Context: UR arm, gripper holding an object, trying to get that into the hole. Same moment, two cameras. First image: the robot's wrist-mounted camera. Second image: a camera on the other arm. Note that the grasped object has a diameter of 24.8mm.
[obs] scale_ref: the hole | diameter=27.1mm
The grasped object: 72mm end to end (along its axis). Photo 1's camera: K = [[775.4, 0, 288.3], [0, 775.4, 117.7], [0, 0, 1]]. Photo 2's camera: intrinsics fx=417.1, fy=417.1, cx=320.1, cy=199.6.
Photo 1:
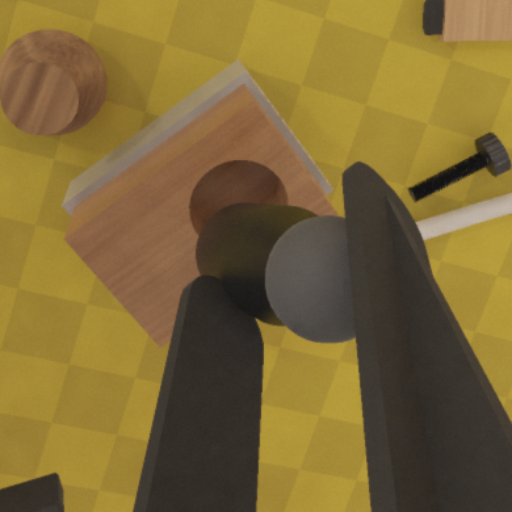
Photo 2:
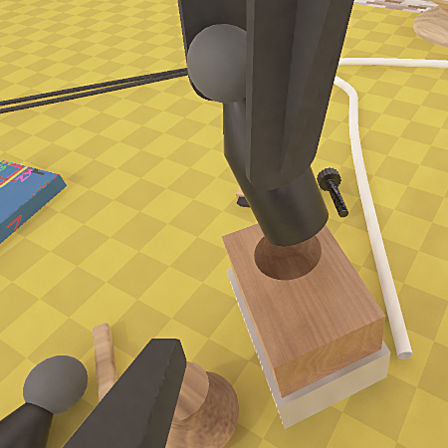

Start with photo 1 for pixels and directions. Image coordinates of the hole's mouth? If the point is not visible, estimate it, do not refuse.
(239, 207)

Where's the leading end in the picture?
(244, 252)

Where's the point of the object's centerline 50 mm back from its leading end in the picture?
(308, 272)

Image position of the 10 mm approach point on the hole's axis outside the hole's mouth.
(242, 220)

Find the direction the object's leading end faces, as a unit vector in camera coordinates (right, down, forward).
[-0.30, 0.09, 0.95]

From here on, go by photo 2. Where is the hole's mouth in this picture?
(287, 251)

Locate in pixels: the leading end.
(297, 224)

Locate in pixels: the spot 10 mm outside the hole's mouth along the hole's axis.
(285, 235)

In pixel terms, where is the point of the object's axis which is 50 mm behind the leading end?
(241, 98)

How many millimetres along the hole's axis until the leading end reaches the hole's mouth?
17.6 mm

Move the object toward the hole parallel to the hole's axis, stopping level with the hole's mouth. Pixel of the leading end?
(300, 254)

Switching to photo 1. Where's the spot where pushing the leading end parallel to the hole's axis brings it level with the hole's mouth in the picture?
(237, 226)

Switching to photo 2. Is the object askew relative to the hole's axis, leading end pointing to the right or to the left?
Right

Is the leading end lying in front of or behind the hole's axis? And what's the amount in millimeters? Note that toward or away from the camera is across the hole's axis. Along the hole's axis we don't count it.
In front, 2.3 mm

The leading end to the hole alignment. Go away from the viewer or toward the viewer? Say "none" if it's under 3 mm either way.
none

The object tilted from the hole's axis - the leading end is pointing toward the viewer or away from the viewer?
Toward

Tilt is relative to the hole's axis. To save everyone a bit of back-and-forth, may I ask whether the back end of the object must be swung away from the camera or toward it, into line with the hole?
Toward

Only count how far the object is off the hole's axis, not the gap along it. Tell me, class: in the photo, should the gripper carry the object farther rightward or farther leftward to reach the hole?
It should carry it farther leftward.

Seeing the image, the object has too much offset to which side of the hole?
The right
